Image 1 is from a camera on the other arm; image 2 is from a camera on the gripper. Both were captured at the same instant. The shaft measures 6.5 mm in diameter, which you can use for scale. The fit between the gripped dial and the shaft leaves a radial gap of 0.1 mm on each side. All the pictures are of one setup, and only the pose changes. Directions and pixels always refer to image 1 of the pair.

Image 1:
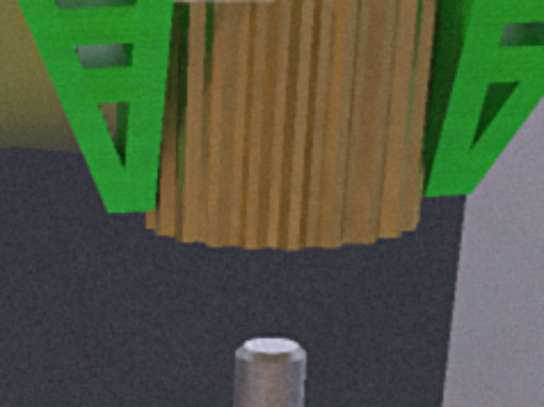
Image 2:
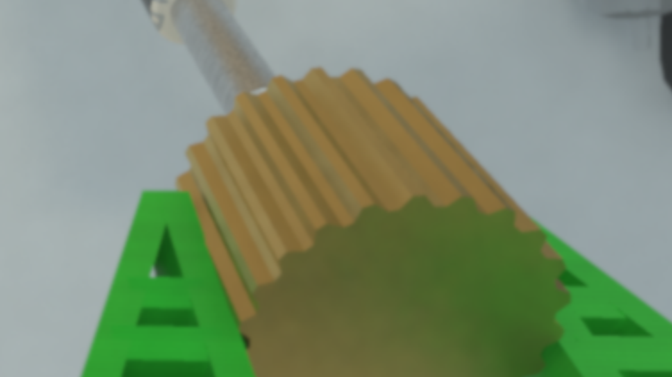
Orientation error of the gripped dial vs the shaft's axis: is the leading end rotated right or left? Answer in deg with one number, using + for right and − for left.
0.0

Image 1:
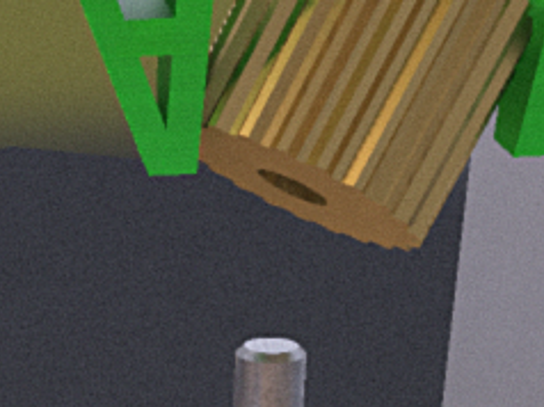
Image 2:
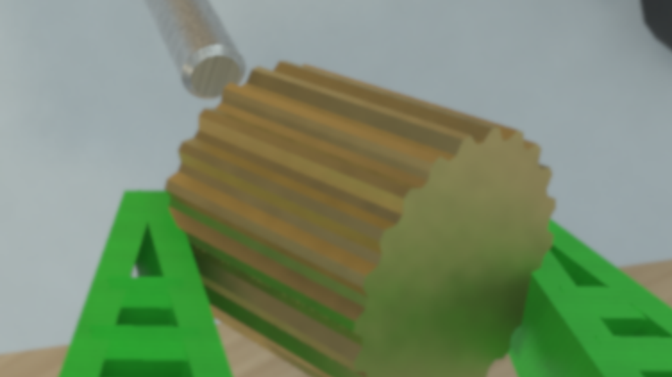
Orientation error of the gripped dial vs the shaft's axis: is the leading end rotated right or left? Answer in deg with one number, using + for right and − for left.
-24.8
